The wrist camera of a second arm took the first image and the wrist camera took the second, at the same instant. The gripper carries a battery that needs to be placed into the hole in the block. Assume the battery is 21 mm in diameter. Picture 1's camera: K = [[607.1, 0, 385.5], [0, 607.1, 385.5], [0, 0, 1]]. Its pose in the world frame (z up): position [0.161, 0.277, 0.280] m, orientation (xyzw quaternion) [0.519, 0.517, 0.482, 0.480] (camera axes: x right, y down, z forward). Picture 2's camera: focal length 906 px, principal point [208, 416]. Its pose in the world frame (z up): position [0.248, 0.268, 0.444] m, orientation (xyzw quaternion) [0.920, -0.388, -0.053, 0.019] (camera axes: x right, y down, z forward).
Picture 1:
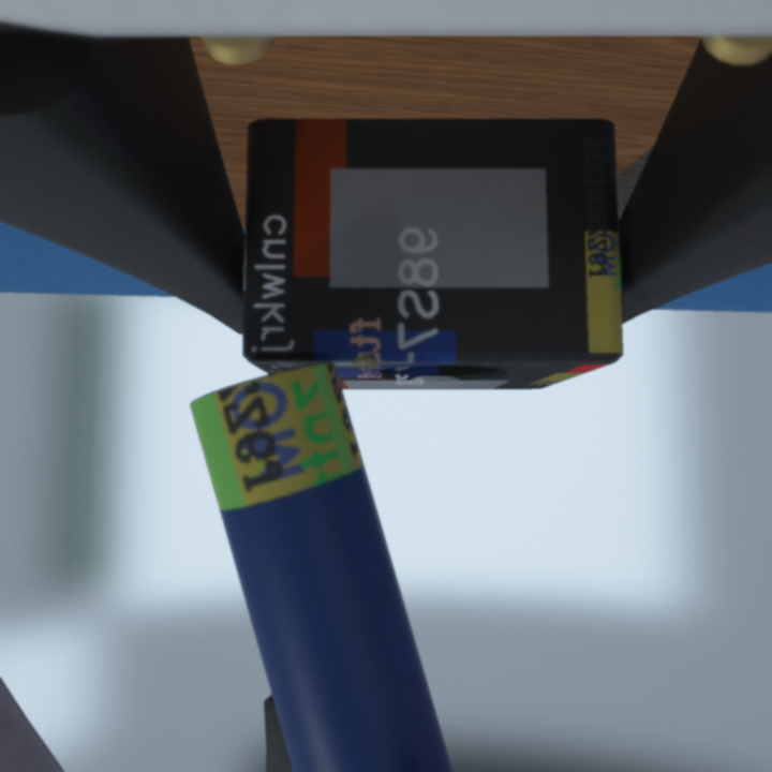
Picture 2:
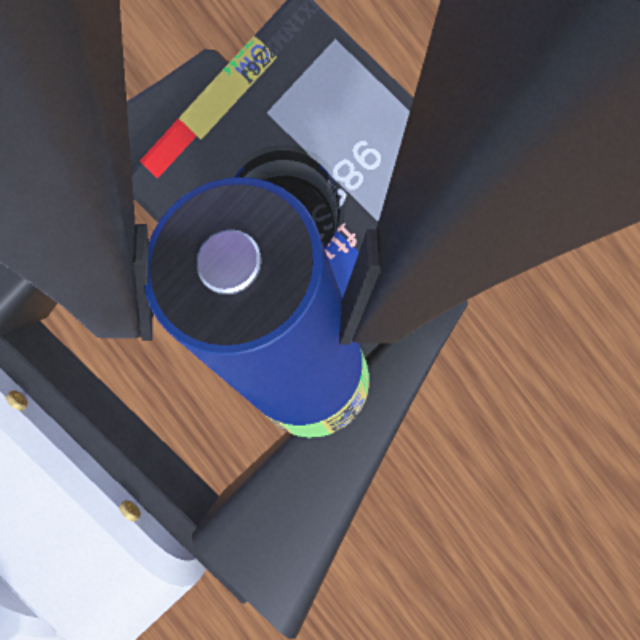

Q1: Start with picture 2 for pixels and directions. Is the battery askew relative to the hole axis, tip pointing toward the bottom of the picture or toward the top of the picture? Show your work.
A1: Tip at [312, 382]
50 mm back along its center line: [262, 310]
If it were straight, that would be at [319, 403]
The difference has a component of 91.8 px toward the top of the picture
At about 7.51 px/mm, that's 91.8 / 7.51 = 12.2 mm
Its tail end leans asin(12.2 / 50) = 14° that way, so its tip points toward the bottom of the picture
Answer: Down
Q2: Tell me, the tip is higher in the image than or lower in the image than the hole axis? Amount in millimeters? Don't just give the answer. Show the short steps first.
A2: Tip at [312, 382], hole at [281, 209]
Gap along the axis ≈ 3.4 mm
Pushed straight in, it lands at [312, 381]
Its miss has a component of 172.0 px toward the bottom of the picture
Scale that way ≈ 5.32 px/mm
Offset = 172.0 / 5.32 = 32.3 mm
Answer: Lower, 32.3 mm
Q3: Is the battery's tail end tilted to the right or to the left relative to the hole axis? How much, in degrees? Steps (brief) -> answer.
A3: Tip at [312, 382]
50 mm back along its center line: [262, 310]
If it were straight, that would be at [319, 403]
The difference has a component of 57.7 px to the left
At about 7.53 px/mm, that's 57.7 / 7.53 = 7.7 mm
Its tail end leans asin(7.7 / 50) = 9° that way, so its tip points to the right
Answer: Left, 9°
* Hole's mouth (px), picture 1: [439, 374]
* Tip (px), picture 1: [263, 382]
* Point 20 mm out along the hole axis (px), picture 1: [440, 490]
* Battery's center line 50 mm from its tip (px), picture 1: [361, 723]
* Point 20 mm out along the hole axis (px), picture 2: [279, 193]
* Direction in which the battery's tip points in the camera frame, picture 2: [0.24, 0.16, 0.96]
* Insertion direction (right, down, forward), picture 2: [0.10, -0.09, 0.99]
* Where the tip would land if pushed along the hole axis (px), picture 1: [263, 358]
